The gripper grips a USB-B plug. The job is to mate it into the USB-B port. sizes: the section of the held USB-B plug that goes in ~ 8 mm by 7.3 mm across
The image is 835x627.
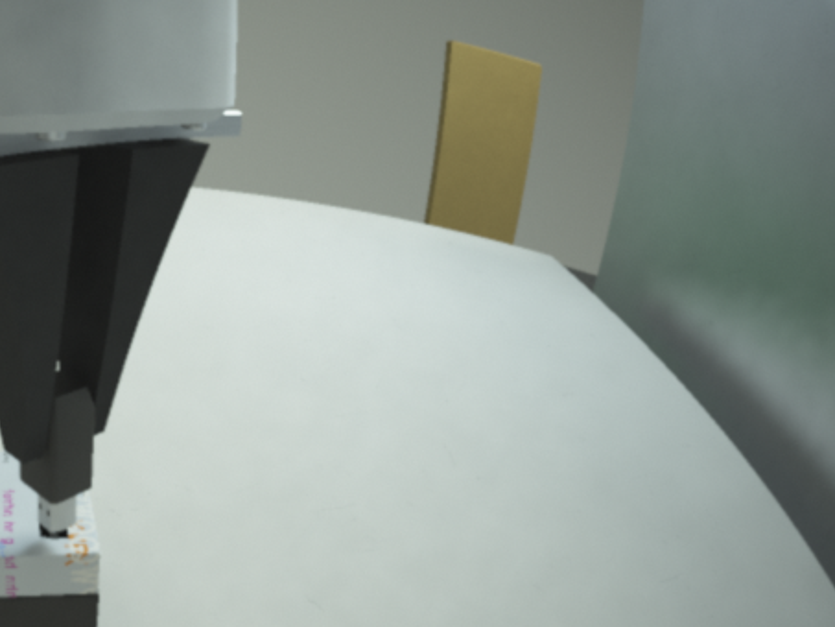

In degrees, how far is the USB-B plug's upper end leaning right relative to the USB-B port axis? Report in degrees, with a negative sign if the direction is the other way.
0.0
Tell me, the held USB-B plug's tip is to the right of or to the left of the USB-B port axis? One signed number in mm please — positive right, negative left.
+0.6
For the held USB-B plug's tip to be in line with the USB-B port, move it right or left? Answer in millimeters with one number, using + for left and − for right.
+0.6
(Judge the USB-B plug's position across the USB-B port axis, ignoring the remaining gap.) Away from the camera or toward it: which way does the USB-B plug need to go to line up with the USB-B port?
away
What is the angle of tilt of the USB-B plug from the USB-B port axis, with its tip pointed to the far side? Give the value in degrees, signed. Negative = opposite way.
0.0
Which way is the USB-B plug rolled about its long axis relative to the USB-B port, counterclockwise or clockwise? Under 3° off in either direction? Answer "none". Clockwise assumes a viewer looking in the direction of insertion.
counterclockwise
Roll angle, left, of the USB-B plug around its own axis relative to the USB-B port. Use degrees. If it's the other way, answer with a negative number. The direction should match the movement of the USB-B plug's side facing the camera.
-33.4
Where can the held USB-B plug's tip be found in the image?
[55, 522]
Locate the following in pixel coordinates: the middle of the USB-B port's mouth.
[53, 529]
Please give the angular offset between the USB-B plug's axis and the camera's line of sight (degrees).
52.1
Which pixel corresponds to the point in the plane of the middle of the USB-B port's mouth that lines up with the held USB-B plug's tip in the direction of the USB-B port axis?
[55, 540]
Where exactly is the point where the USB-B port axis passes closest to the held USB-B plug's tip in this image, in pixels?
[53, 511]
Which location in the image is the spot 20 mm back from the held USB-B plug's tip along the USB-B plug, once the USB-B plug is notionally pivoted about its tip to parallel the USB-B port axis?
[55, 457]
